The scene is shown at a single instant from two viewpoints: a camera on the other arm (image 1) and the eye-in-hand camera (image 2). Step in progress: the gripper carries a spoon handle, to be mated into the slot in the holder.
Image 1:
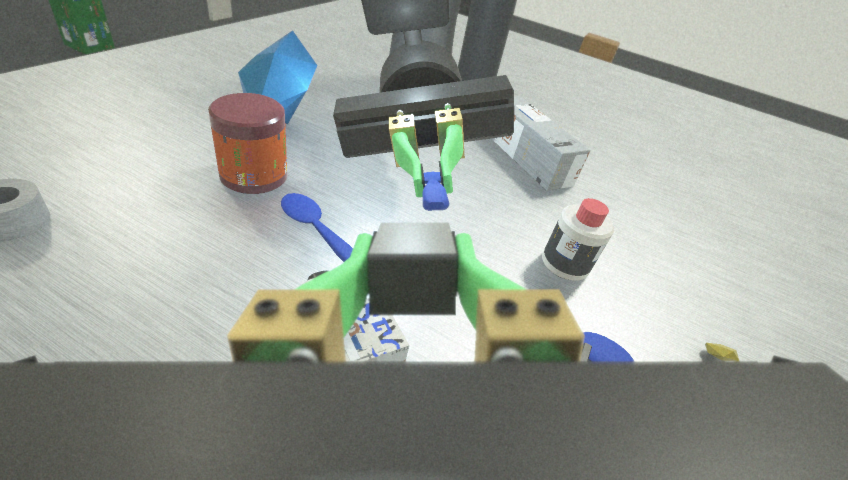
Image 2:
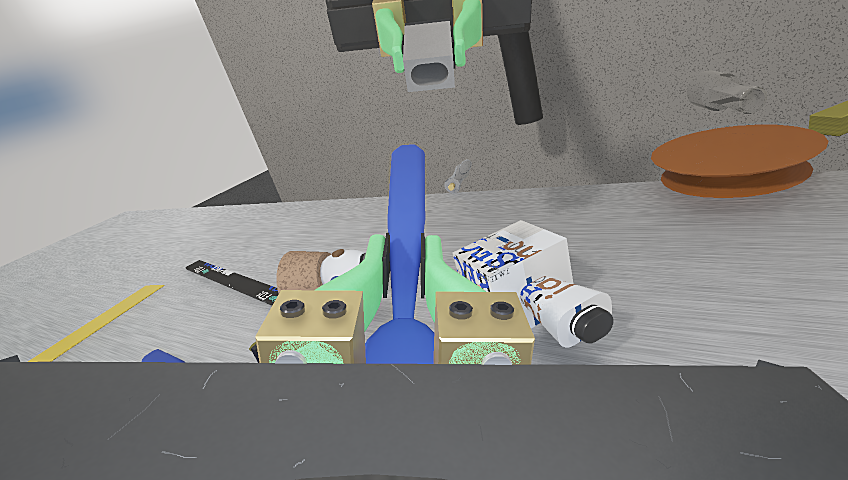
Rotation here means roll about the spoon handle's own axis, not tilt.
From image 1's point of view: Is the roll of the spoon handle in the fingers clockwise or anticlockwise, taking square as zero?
clockwise
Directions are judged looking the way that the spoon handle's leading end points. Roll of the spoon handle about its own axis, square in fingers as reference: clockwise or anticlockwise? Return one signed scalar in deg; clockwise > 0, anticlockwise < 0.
-5
